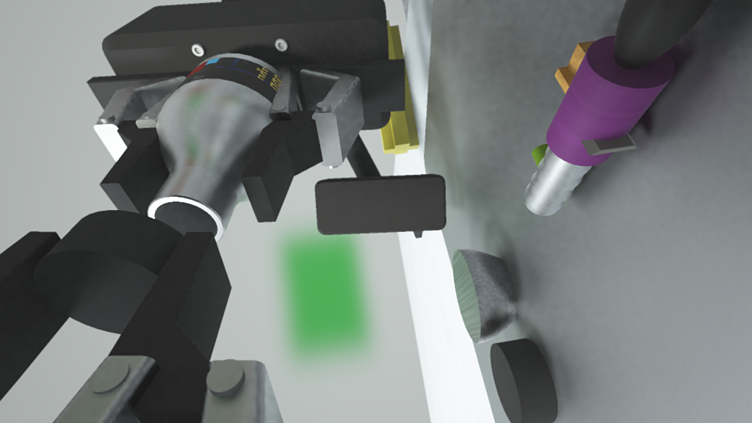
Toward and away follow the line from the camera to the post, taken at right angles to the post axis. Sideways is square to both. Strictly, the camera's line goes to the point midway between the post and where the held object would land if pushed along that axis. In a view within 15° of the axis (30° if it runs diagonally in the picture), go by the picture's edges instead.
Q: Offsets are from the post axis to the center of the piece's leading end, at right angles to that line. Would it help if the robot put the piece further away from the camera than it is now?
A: Yes

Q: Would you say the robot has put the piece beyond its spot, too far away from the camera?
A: No

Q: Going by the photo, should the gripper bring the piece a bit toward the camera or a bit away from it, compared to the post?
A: A bit away from the camera, 7.4 mm.

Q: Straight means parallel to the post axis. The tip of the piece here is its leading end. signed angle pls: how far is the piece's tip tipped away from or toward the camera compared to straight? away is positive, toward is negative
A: +3°

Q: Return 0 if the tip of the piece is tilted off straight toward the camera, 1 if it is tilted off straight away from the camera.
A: 1

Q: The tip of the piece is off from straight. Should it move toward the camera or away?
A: toward

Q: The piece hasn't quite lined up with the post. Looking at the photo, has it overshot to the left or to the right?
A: It has overshot to the left.

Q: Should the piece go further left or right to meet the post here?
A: right

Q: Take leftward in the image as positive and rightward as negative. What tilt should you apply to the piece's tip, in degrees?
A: 3°

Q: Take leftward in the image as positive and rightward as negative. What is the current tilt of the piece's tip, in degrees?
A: -3°
